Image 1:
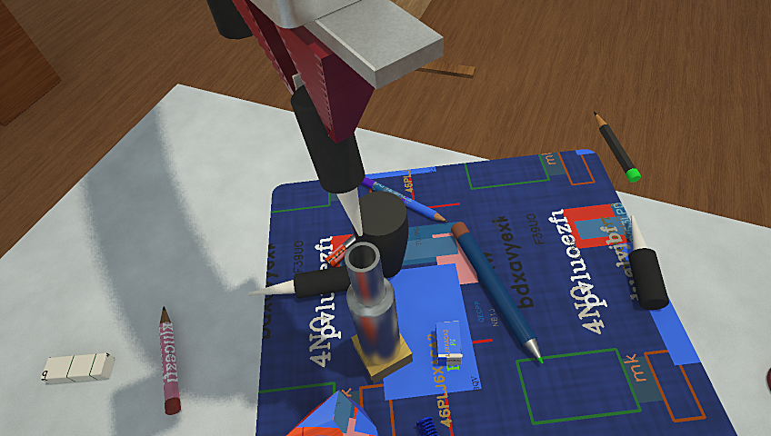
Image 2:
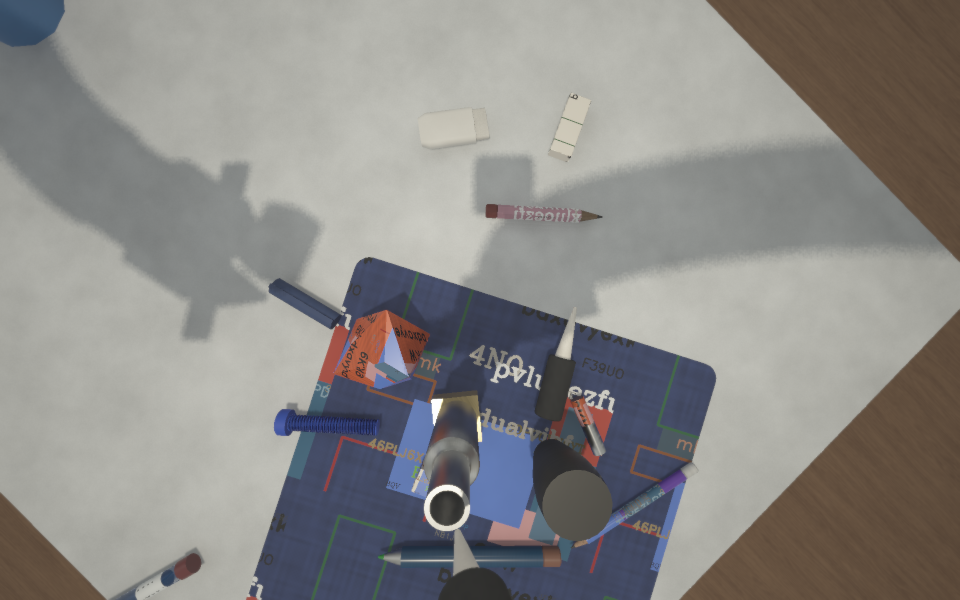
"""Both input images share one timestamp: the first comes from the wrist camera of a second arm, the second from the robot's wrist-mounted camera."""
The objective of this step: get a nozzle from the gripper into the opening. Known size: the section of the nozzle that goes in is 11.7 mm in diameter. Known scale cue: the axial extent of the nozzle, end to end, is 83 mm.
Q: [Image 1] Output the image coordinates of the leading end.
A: (360, 234)
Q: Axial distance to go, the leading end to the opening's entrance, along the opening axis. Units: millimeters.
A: 13.0 mm
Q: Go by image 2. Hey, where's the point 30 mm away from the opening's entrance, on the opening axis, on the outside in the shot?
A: (441, 553)
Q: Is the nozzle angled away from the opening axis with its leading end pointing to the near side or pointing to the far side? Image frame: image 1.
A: near side
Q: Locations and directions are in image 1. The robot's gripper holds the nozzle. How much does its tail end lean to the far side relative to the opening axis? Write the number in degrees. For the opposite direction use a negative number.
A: 7
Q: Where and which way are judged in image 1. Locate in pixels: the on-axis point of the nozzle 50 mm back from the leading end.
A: (336, 159)
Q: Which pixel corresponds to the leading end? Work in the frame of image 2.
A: (457, 532)
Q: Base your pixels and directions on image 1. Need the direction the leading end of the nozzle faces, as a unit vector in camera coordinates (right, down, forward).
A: [0.16, 0.67, 0.72]
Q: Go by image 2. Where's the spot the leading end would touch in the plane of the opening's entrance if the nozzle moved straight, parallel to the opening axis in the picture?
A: (458, 514)
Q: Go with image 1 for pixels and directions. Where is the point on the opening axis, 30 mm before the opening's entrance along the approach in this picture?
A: (355, 223)
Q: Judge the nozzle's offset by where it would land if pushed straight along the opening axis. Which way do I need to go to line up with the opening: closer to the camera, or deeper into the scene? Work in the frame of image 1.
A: Closer to the camera.
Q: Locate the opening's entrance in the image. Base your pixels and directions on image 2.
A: (447, 508)
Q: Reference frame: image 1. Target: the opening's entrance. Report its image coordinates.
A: (362, 256)
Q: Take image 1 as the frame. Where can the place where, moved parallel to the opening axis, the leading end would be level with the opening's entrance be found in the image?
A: (363, 248)
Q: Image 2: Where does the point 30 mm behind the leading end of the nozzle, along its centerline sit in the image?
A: (468, 583)
